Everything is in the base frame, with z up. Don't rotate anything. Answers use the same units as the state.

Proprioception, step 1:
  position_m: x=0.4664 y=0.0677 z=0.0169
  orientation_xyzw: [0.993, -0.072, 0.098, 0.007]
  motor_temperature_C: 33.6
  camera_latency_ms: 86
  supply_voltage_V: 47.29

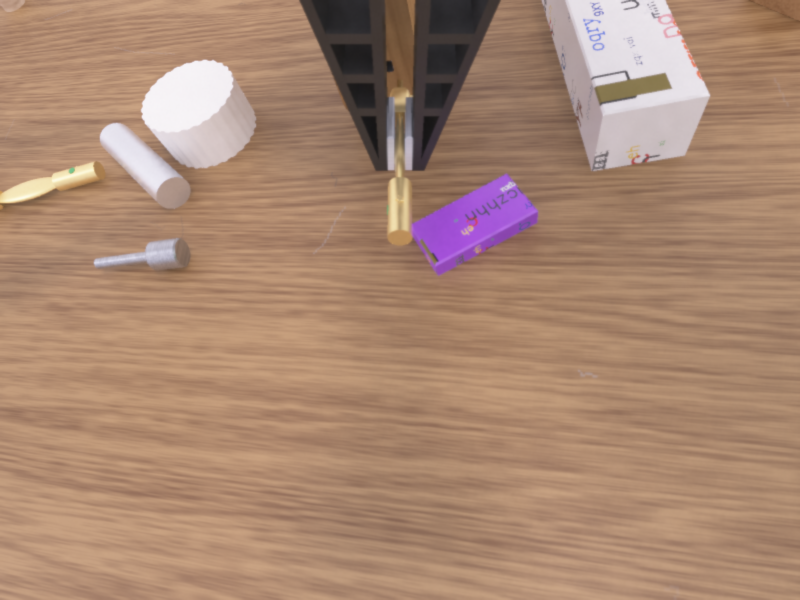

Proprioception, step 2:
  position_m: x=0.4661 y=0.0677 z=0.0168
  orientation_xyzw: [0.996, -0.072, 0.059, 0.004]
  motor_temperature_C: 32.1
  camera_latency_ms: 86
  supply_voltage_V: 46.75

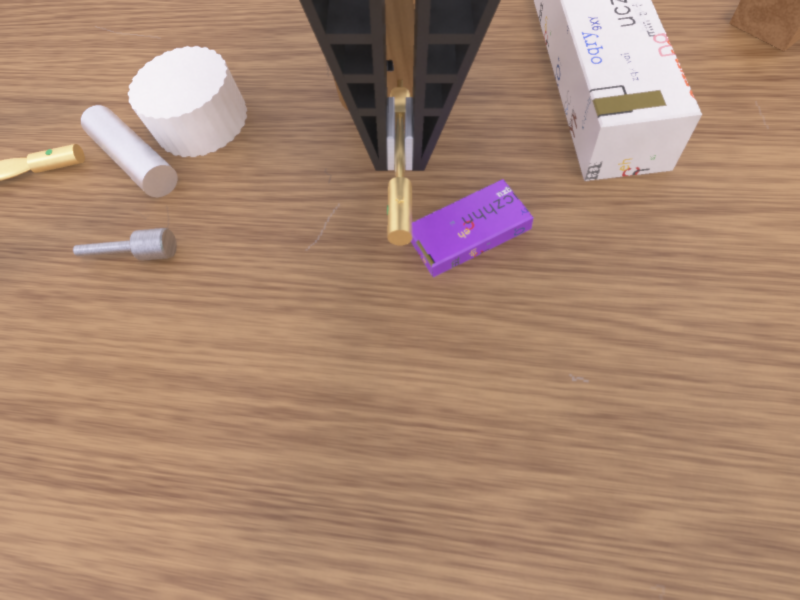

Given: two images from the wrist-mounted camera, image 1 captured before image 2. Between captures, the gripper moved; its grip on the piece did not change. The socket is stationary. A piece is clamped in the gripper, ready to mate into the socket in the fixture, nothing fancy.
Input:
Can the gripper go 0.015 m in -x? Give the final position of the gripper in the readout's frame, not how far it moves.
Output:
x=0.4511 y=0.0677 z=0.0168
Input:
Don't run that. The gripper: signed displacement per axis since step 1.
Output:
x=-0.0003 y=0.0000 z=-0.0001
